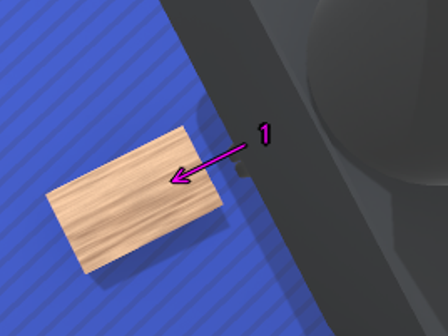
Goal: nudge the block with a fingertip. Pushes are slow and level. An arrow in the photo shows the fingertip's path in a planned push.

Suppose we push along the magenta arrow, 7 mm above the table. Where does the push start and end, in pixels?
From [244, 145] to [173, 181]

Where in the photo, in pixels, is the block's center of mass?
[131, 202]

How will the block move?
It slides along with almost no turn.
